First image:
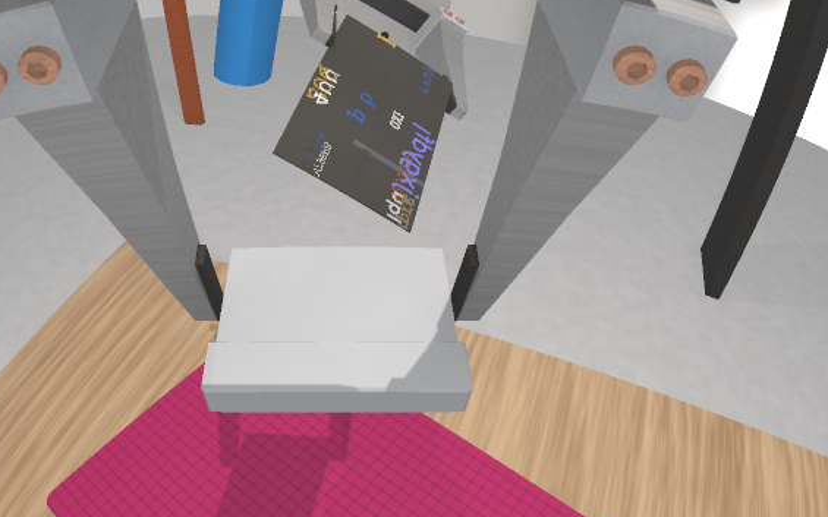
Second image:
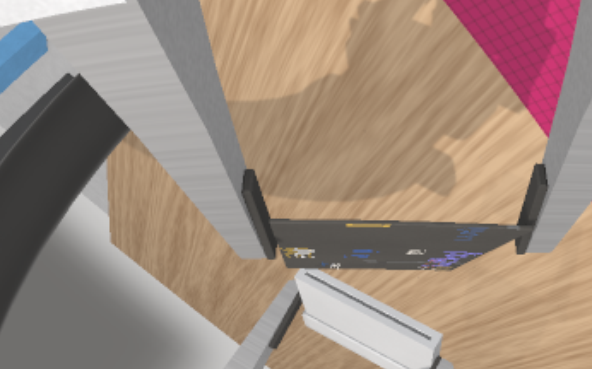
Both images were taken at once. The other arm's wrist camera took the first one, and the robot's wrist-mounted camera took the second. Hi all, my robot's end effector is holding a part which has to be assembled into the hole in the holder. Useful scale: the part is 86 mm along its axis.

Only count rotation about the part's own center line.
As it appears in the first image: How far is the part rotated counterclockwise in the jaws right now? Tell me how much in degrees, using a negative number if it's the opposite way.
1
